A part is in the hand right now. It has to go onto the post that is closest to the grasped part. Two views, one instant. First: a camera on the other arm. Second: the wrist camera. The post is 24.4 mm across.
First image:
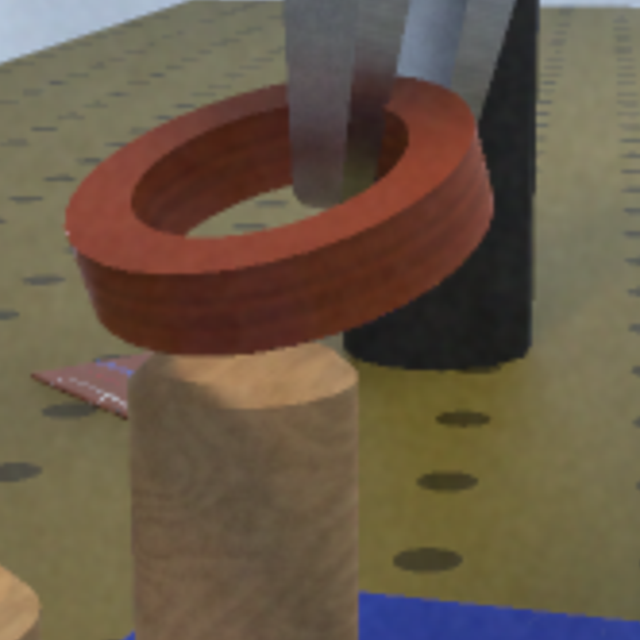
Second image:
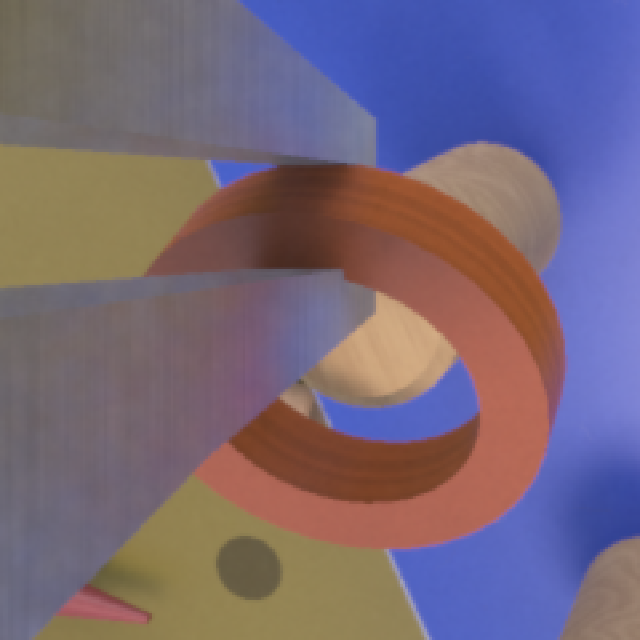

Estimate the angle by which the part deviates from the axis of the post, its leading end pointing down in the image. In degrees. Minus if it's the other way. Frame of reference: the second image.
-21.0
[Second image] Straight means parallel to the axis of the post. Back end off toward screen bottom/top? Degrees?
Toward screen bottom, 21.0°
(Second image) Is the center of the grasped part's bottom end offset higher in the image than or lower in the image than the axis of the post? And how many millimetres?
1.5 mm higher
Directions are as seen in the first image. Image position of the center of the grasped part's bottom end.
(294, 245)
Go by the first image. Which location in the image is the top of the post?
(243, 359)
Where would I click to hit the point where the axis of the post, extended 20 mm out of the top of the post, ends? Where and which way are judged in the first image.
(240, 174)
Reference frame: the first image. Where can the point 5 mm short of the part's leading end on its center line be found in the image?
(281, 203)
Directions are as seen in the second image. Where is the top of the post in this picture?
(356, 314)
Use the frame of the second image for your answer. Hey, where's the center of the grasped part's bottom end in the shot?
(366, 337)
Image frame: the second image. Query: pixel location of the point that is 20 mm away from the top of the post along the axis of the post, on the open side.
(281, 368)
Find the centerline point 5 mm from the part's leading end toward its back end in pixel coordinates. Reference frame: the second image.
(350, 367)
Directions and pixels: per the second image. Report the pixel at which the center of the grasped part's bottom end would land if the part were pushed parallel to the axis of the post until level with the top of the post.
(407, 304)
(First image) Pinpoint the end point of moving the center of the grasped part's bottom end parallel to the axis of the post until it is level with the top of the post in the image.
(295, 365)
